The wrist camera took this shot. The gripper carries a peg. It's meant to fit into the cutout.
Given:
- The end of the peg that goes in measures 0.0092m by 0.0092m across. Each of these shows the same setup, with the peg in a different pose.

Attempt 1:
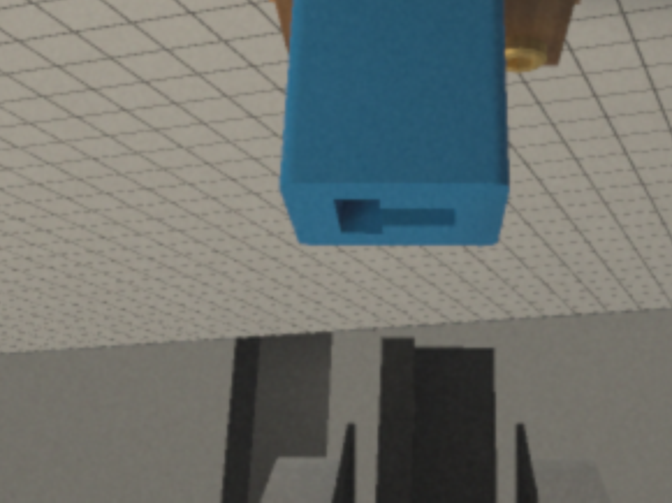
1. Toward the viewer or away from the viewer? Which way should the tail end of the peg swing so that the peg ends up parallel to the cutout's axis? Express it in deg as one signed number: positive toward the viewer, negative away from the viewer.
-6
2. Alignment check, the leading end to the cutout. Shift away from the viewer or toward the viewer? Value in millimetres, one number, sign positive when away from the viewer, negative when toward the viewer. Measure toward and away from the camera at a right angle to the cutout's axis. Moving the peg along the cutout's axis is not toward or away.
-1
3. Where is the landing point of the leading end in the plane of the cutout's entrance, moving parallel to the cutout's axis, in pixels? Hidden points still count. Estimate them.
(438, 221)

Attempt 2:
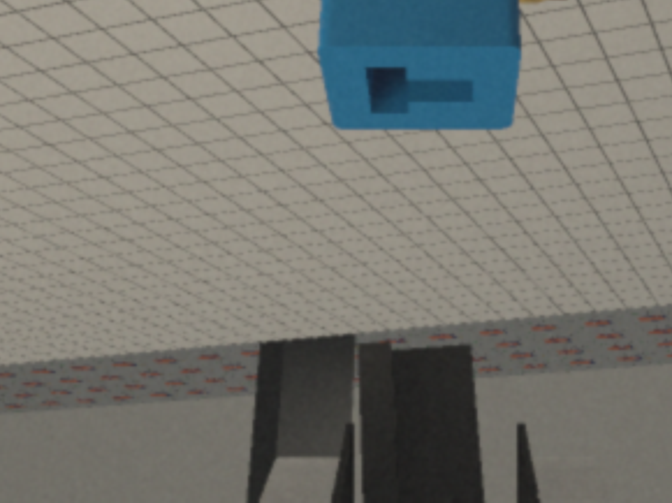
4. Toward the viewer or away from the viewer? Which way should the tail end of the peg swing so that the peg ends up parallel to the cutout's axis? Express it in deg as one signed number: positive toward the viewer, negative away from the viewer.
-2
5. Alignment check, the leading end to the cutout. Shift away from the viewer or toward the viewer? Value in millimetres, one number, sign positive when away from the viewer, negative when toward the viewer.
3
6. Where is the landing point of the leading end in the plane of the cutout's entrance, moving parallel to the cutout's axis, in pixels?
(418, 76)

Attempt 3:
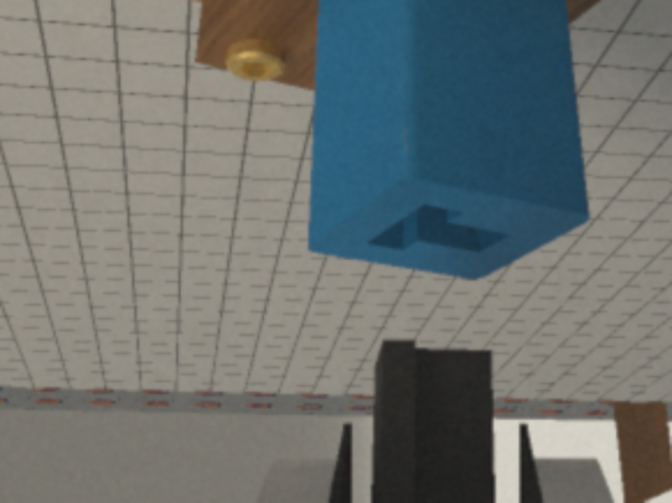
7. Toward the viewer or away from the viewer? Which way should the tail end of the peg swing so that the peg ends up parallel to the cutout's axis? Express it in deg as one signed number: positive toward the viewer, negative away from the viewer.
2
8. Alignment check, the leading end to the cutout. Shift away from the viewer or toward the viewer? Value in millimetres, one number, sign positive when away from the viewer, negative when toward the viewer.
0
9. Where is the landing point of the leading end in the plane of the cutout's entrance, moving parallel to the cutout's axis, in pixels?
(431, 236)

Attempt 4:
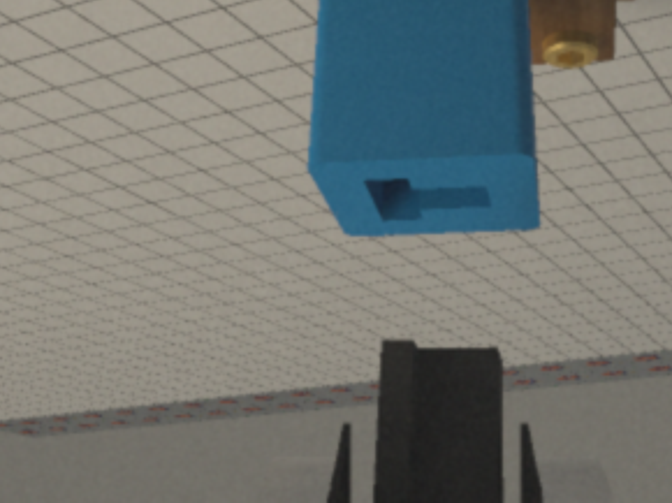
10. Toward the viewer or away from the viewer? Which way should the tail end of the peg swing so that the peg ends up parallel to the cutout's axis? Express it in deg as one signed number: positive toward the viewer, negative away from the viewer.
-1
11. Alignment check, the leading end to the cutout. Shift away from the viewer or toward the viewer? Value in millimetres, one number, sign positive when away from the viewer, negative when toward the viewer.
-1
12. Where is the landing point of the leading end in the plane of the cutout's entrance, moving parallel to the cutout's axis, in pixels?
(444, 203)

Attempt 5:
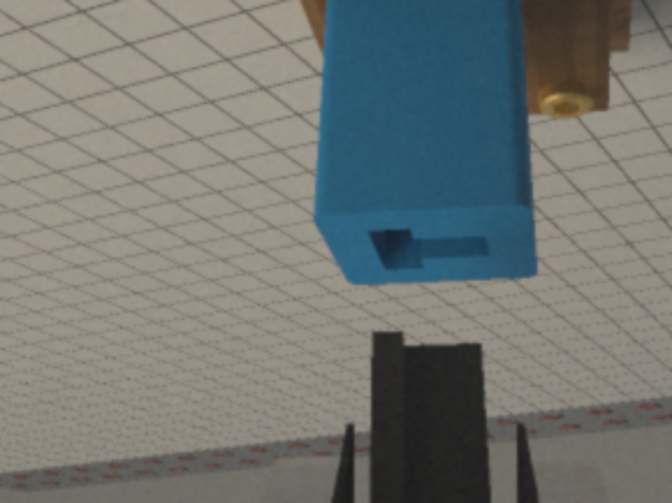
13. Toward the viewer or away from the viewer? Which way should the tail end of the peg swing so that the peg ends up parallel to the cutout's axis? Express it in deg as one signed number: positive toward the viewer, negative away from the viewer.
-9
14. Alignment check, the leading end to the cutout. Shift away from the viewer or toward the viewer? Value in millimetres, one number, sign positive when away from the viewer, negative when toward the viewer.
2
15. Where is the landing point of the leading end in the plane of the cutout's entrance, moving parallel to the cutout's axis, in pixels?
(427, 240)

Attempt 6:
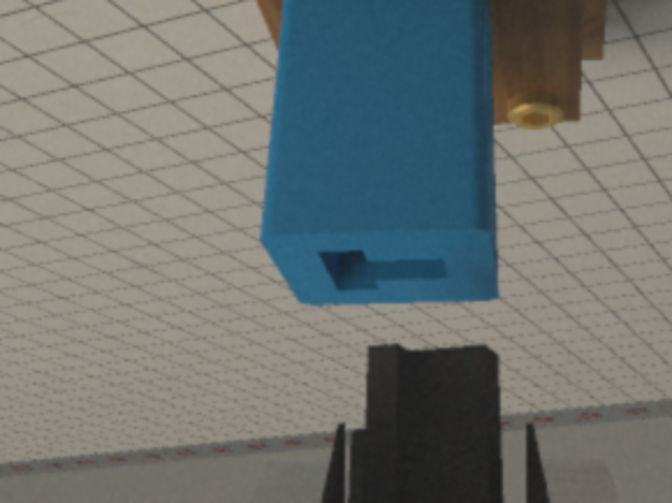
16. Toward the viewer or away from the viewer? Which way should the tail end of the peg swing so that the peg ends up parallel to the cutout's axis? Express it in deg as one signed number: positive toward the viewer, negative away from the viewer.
2
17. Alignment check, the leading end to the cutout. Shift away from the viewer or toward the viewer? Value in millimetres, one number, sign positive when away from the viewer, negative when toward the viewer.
1
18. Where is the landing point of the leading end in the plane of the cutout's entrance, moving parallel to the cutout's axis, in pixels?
(439, 268)

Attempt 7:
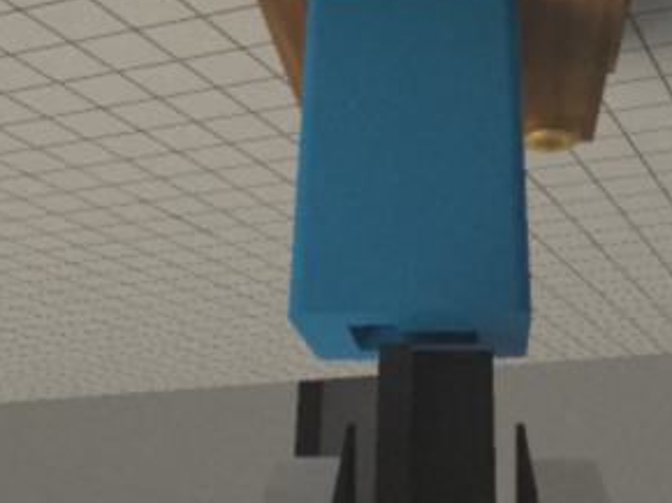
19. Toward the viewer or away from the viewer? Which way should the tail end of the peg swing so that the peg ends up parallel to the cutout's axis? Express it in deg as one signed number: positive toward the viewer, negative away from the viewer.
0
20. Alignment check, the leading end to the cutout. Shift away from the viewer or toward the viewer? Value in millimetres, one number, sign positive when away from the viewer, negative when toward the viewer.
0
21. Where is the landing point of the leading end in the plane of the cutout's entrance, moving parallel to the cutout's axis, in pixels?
(436, 337)
